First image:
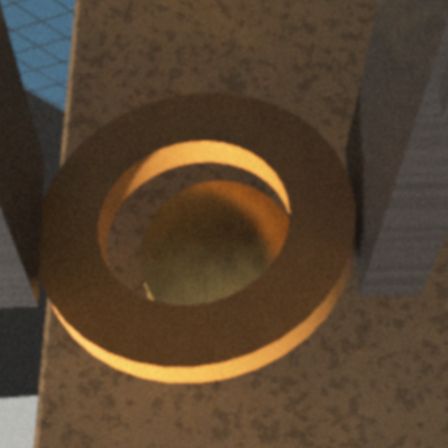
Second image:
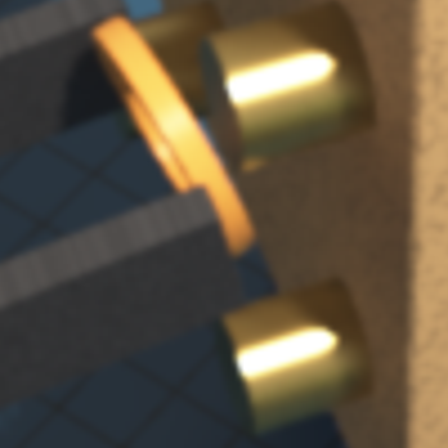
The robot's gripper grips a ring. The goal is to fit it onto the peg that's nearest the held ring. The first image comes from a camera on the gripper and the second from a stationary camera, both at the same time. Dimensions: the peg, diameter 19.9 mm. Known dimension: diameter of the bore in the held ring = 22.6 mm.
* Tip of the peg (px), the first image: [220, 255]
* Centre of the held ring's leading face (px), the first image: [198, 238]
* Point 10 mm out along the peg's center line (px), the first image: [220, 230]
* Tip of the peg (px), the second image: [221, 103]
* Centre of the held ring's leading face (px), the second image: [185, 130]
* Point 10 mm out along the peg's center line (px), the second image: [154, 123]
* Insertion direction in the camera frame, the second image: [0.91, -0.23, 0.35]
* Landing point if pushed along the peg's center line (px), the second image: [227, 117]
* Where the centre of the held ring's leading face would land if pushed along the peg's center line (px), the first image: [199, 253]
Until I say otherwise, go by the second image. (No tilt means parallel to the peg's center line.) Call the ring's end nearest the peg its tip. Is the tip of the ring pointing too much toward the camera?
Yes
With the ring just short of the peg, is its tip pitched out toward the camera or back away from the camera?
Out toward the camera
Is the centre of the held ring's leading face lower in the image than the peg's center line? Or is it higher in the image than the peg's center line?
Lower
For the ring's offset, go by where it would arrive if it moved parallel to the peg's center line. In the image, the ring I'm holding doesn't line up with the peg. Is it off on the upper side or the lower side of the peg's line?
lower
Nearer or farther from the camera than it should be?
nearer
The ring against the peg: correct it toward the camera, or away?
away
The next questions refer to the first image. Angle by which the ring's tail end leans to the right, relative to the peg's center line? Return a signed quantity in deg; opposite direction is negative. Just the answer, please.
-8
